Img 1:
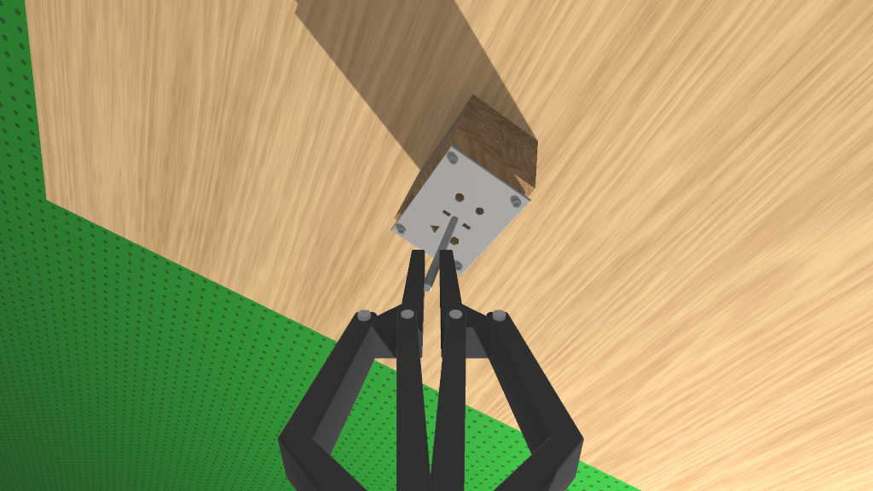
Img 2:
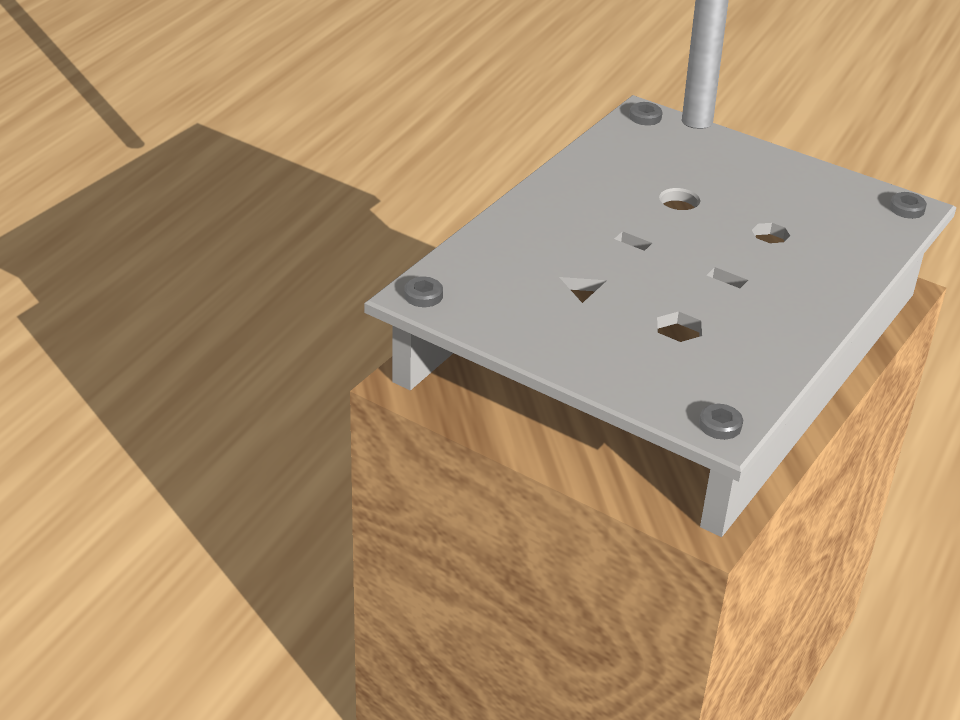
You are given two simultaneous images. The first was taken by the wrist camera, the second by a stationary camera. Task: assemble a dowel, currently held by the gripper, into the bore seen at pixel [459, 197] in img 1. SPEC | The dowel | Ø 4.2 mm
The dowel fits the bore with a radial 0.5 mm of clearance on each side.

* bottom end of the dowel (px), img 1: (454, 219)
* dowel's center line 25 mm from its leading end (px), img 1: (446, 240)

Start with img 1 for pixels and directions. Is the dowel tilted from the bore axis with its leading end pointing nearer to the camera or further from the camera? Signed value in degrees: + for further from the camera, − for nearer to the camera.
6

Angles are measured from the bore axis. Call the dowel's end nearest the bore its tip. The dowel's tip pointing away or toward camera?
away
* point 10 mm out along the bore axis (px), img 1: (456, 205)
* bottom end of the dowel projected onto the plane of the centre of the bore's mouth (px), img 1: (459, 205)

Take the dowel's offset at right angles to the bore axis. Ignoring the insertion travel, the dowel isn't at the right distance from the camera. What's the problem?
It's too far from the camera.

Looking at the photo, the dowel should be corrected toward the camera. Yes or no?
Yes
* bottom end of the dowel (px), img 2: (697, 123)
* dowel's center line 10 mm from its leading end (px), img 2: (705, 52)
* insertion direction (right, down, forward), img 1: [0.21, -0.56, 0.81]

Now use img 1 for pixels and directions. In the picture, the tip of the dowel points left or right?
right

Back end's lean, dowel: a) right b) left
b
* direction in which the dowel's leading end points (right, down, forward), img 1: [0.21, -0.46, 0.86]
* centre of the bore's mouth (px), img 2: (679, 199)
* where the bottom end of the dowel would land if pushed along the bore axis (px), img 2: (683, 219)
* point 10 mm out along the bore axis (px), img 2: (688, 138)

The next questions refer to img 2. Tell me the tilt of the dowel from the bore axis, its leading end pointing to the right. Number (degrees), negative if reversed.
1
